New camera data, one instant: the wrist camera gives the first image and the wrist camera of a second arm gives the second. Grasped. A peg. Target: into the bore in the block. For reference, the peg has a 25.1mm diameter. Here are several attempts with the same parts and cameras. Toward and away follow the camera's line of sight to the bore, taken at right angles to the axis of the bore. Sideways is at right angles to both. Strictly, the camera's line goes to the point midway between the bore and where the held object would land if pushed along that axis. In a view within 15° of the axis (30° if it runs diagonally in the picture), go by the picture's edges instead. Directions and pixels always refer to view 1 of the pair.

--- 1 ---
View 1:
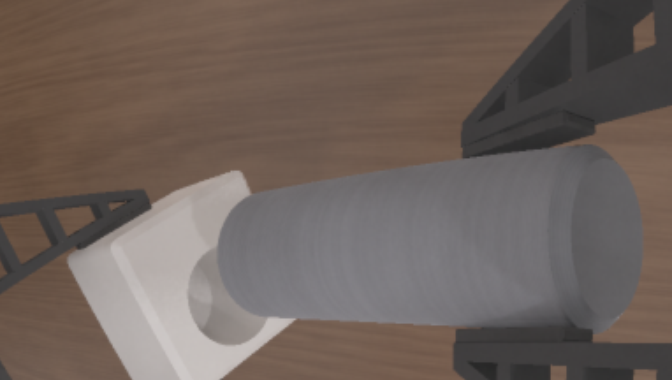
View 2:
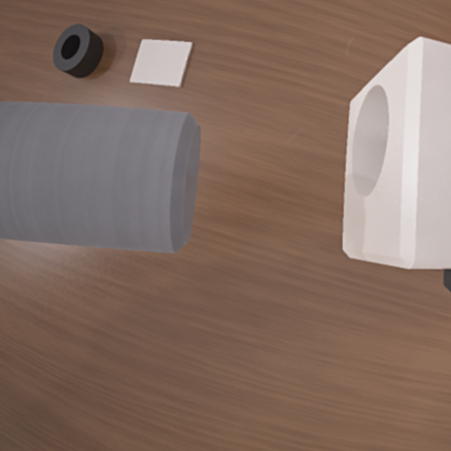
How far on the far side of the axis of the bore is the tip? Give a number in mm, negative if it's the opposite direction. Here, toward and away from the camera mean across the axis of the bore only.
-14.4
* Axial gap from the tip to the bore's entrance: 36.7 mm

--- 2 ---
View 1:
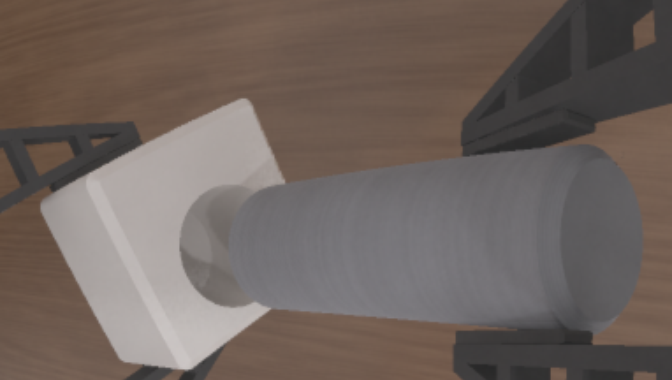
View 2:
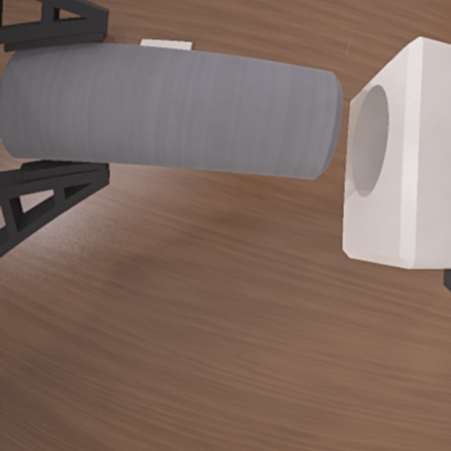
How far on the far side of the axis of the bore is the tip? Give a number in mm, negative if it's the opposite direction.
+4.8
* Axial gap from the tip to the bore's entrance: 8.7 mm

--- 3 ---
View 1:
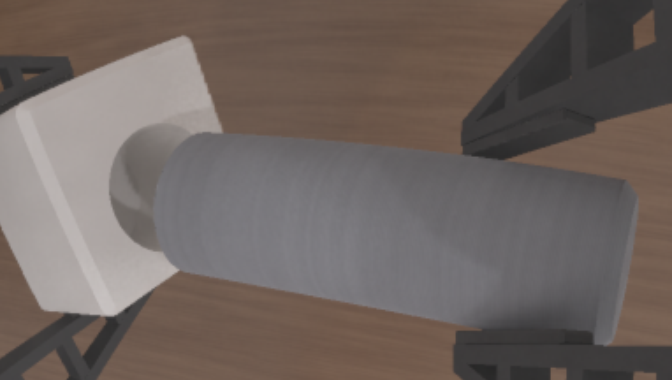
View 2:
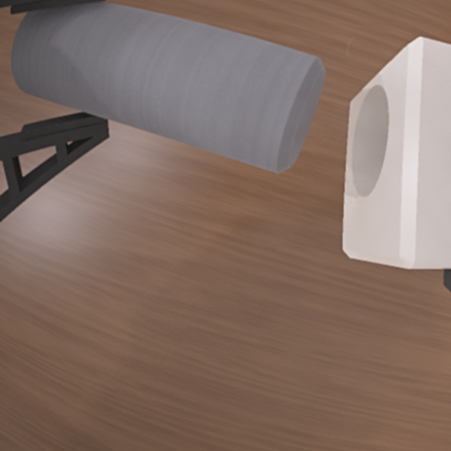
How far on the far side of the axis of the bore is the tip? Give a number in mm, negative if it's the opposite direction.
-4.5
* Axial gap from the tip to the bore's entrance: 15.1 mm

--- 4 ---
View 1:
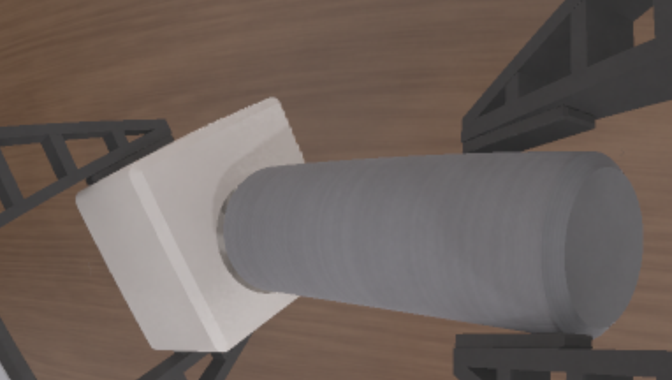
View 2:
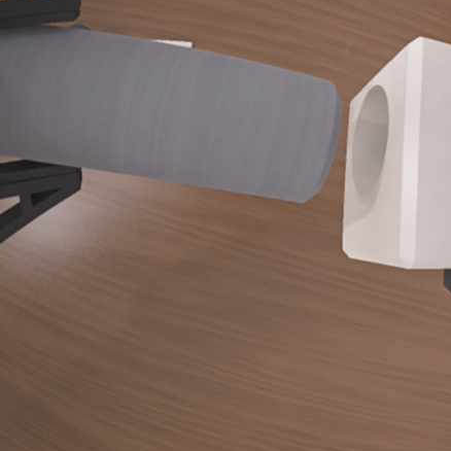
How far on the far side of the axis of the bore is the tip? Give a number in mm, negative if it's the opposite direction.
-6.7
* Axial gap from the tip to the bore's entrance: 11.6 mm

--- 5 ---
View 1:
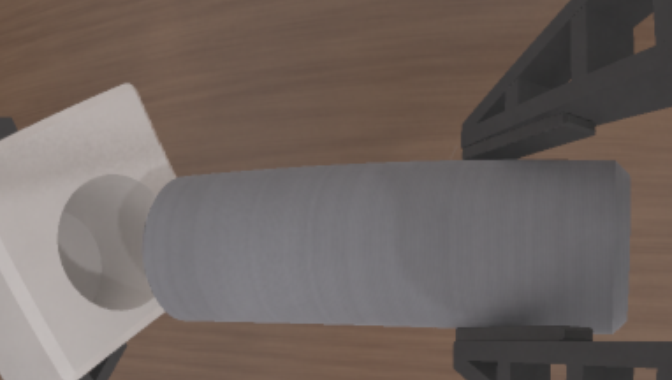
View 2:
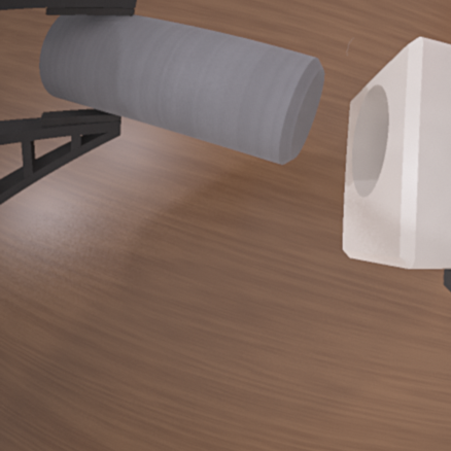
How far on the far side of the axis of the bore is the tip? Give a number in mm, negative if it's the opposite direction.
+3.2
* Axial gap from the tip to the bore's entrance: 13.9 mm

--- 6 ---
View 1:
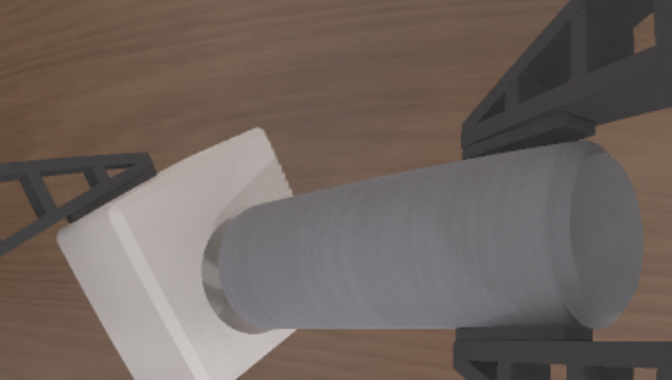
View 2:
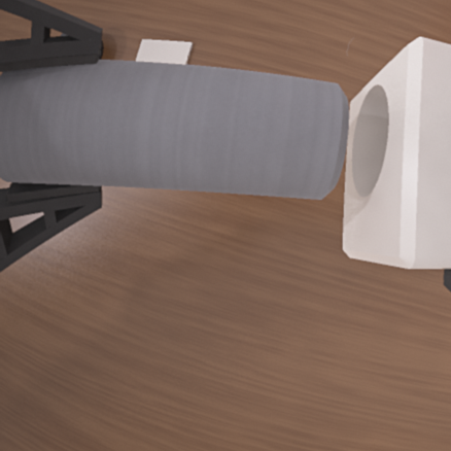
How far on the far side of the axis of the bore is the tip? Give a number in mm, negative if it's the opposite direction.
-2.5
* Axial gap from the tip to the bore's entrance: 8.2 mm
